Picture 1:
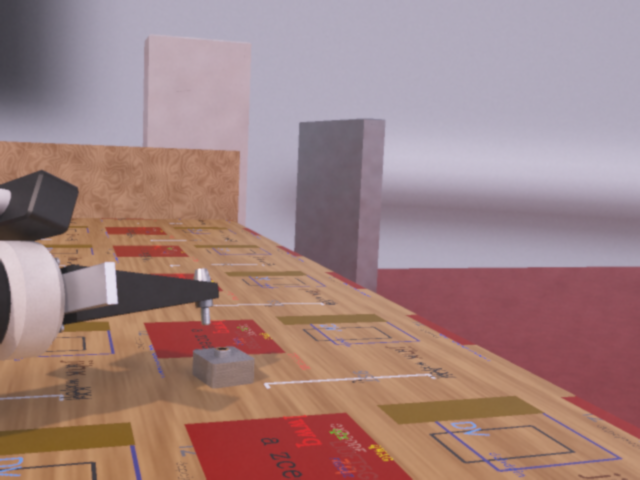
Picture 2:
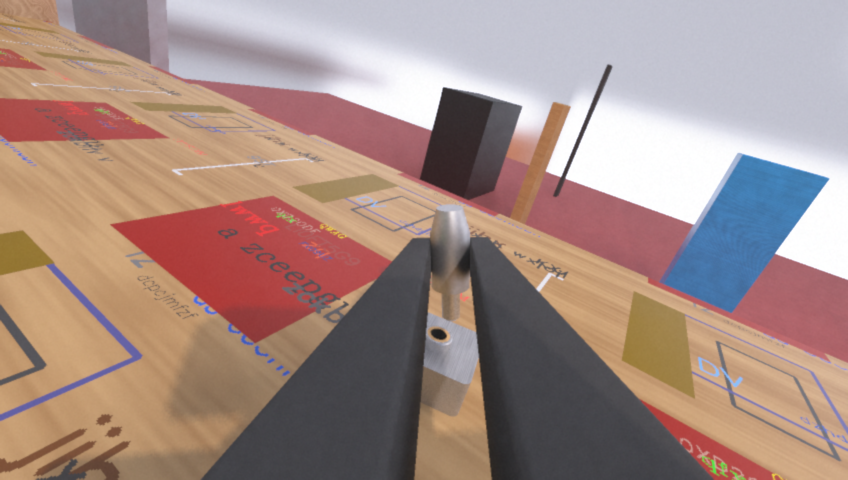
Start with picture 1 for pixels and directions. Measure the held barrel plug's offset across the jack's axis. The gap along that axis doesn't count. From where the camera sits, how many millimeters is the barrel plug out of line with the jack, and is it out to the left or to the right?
10.5 mm, to the left
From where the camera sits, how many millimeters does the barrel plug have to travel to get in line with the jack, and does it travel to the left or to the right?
10.5 mm, to the right
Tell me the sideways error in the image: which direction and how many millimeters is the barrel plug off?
Left, 10.5 mm
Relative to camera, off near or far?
Near
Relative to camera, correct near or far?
Far
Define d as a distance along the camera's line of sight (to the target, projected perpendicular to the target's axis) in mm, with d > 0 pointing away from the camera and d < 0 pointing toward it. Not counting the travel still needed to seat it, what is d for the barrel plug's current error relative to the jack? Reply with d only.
-8.1
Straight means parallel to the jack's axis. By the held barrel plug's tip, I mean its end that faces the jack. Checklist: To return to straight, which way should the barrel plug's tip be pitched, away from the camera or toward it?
The tip should be pitched 15° away from the camera.
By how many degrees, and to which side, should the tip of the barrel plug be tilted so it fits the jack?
7° to the left
